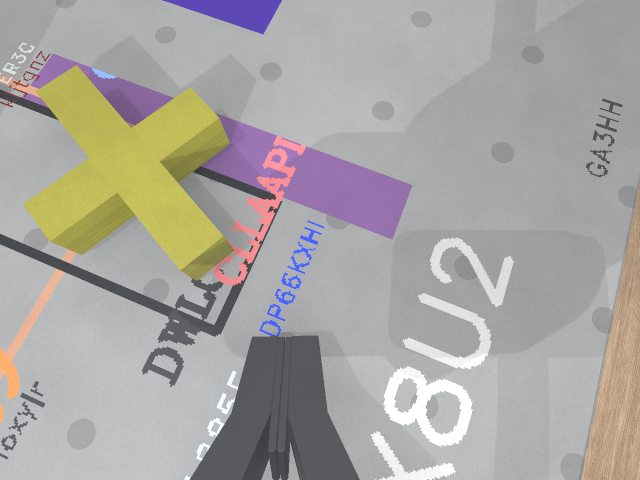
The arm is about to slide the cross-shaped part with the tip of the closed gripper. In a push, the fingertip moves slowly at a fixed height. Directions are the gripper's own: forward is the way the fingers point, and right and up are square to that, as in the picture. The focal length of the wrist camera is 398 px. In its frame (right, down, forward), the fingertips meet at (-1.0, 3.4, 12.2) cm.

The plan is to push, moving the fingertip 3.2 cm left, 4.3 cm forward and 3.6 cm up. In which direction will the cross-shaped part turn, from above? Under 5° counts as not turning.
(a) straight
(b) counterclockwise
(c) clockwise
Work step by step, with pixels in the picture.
The push goes from (286, 351) to (196, 184).
In the picture, it goes mostly up.
The center of mass is at (135, 171).
The push's line passes right of the center of mass.
Pushing up, right of the center of mass, turns it counterclockwise.
Answer: b
